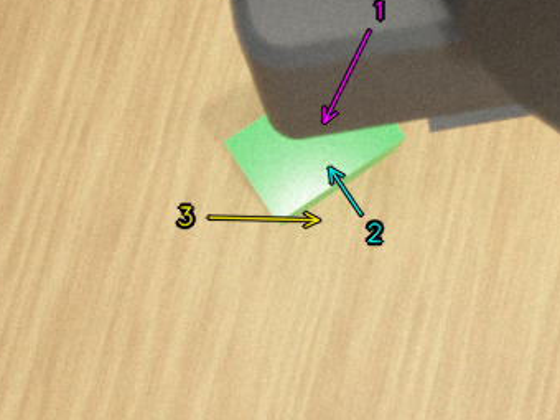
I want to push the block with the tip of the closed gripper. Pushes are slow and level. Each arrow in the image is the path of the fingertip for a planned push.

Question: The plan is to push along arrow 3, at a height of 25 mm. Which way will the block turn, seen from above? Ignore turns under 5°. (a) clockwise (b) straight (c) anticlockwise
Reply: c
